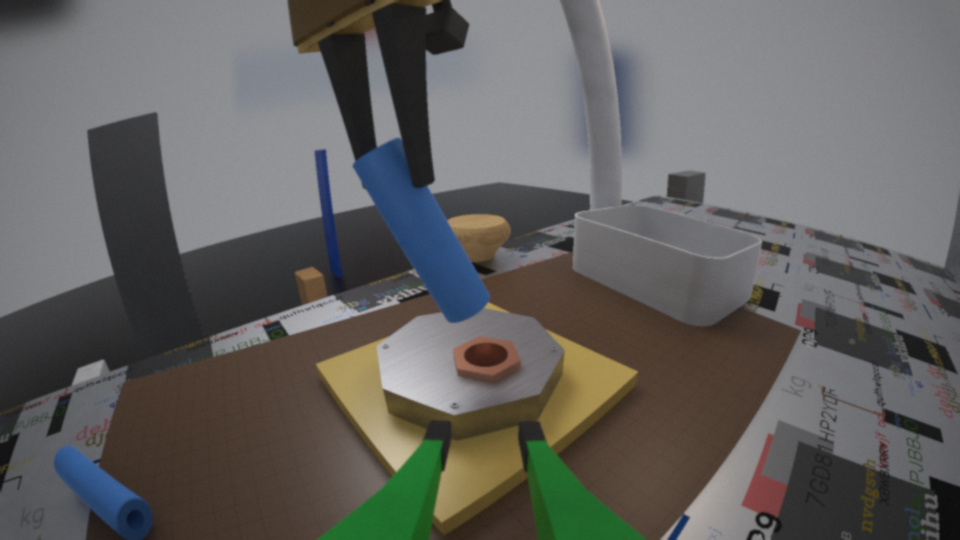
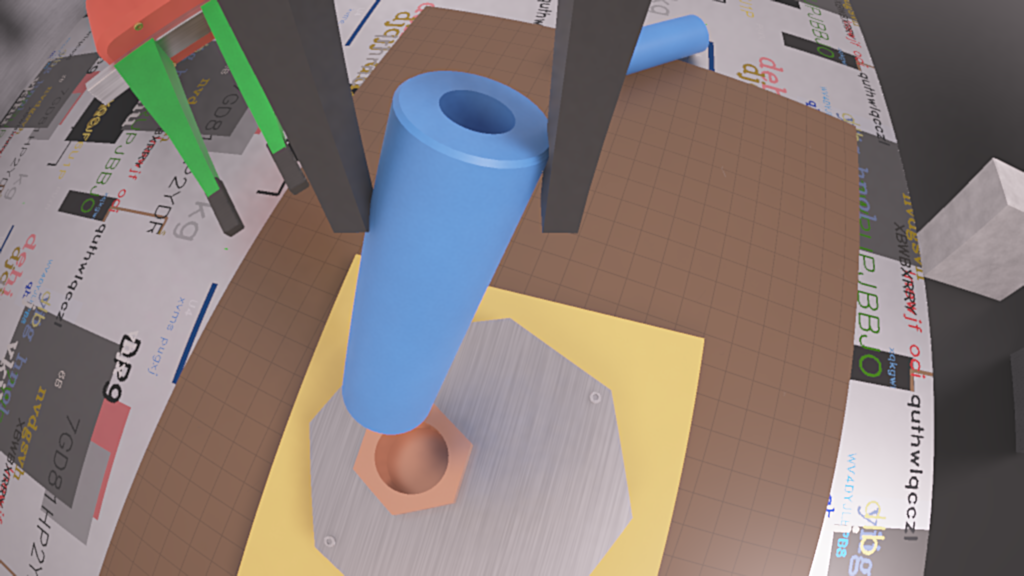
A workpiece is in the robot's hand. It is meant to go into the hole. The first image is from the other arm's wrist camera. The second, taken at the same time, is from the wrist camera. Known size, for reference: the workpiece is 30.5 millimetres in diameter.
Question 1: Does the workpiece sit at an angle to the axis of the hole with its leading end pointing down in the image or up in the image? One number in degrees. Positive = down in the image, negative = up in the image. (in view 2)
15

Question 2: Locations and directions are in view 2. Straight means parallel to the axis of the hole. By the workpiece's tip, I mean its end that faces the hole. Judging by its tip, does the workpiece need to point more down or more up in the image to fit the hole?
up

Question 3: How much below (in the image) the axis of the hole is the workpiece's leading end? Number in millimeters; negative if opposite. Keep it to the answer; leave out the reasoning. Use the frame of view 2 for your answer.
-16

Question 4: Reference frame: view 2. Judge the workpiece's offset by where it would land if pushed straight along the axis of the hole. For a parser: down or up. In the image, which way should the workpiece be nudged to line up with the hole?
down

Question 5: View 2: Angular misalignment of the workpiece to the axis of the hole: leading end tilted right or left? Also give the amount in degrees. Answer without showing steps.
left, 21 degrees

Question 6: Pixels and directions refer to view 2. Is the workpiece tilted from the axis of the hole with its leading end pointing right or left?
left

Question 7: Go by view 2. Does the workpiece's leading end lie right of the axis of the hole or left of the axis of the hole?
right
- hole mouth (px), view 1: [485, 354]
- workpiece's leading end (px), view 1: [468, 307]
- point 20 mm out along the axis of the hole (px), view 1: [485, 329]
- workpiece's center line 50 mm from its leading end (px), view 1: [426, 237]
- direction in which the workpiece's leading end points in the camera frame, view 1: [0.47, 0.82, 0.33]
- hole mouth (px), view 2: [411, 456]
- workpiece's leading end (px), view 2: [387, 392]
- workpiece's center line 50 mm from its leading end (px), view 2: [414, 301]
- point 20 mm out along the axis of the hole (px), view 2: [399, 450]
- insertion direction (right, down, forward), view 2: [0.04, 0.41, 0.91]
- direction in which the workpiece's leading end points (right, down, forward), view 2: [-0.32, 0.61, 0.73]
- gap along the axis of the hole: 44 mm
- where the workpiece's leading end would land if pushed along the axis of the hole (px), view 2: [414, 417]
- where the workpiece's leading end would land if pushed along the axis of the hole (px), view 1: [471, 365]

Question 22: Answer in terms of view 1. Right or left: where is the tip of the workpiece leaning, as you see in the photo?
right
